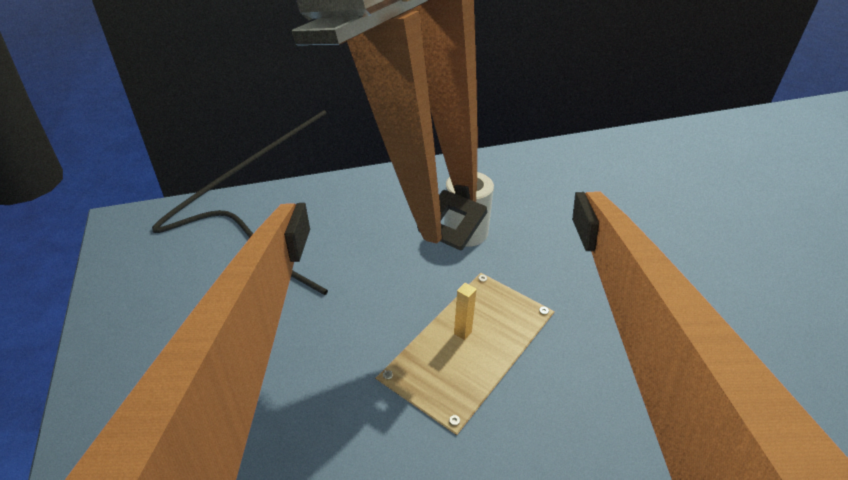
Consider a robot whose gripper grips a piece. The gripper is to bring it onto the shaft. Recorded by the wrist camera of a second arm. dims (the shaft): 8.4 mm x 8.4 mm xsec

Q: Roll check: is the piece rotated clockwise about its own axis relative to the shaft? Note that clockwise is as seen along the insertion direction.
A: No
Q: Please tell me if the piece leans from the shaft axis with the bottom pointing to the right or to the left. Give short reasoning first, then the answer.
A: Bottom at (452, 221)
10 mm back along its center line: (450, 211)
If it were straight, that would be at (453, 207)
The difference has a component of 3.0 px to the left
At about 1.86 px/mm, that's 3.0 / 1.86 = 1.6 mm
Its tail end leans asin(1.6 / 10) = 9° that way, so its bottom points to the right
Answer: Right
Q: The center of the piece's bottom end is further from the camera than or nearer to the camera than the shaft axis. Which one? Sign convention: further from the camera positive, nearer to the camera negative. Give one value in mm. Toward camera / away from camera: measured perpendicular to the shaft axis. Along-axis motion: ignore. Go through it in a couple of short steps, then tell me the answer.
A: Bottom at (452, 221), shaft at (466, 289)
Gap along the axis ≈ 45.8 mm
Pushed straight on, it lands at (449, 279)
Its miss has a component of 8.3 px further from the camera
Scale that way ≈ 1.2 px/mm
Offset = 8.3 / 1.2 = 6.9 mm
Answer: 6.9
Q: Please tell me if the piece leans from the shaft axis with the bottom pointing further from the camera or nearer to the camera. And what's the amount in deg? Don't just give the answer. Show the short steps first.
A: If it were straight, the piece would be seen about 51° from end-on
It's seen about 35° from end-on
Its tail end leans 51 - 35 = 16° nearer to the camera, so its bottom points further from the camera
Answer: 16° further
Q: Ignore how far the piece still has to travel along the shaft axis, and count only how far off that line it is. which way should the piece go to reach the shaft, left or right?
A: right
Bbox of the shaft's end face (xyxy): [457, 282, 476, 297]
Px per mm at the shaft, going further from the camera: 1.2
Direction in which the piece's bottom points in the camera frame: [0.18, 0.53, 0.83]
